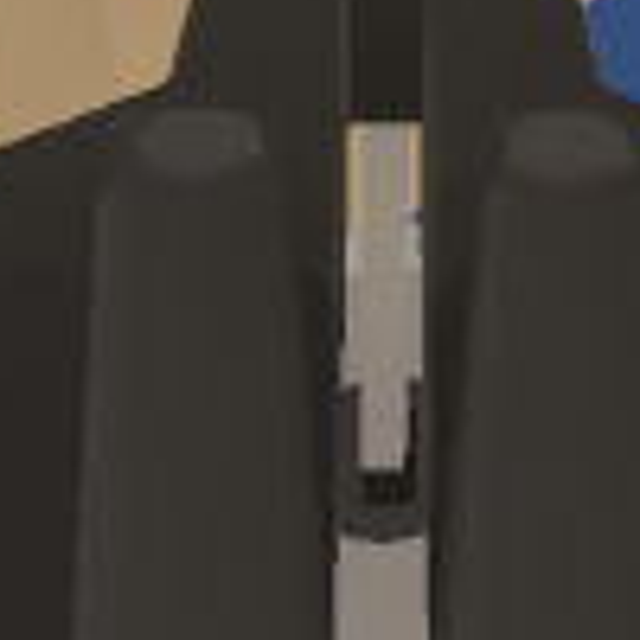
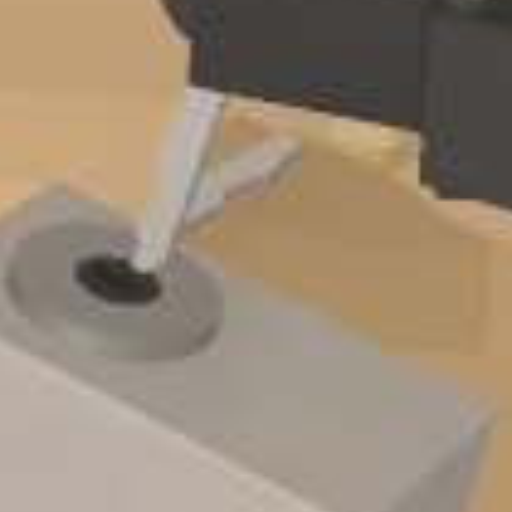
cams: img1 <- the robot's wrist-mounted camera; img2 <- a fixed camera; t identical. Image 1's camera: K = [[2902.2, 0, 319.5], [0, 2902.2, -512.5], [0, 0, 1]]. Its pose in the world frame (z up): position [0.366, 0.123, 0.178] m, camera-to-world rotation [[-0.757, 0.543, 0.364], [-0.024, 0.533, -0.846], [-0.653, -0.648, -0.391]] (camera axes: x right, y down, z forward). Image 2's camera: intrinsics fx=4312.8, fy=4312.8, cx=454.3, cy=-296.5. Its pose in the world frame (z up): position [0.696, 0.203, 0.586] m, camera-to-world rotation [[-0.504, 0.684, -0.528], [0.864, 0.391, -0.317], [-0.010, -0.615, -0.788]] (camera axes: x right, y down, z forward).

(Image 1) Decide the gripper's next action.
Swing the gripped workpiece's tail end 6° left, pivoting on its tip. Shift the gripped workpiece 2.8 mm to the far side. Then slide it straight in.
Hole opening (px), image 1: [387, 457]
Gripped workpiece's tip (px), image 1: [382, 456]
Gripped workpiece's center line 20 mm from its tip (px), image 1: [383, 220]
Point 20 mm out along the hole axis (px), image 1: [350, 225]
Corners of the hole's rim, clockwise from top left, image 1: [361, 412], [414, 409], [415, 504], [360, 507]
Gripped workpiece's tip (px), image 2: [142, 268]
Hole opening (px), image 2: [118, 281]
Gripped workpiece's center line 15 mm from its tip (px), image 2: [175, 172]
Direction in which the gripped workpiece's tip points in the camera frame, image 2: [-0.33, 0.91, 0.26]
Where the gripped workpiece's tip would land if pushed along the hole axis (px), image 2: [135, 289]
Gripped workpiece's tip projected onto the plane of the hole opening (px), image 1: [388, 496]
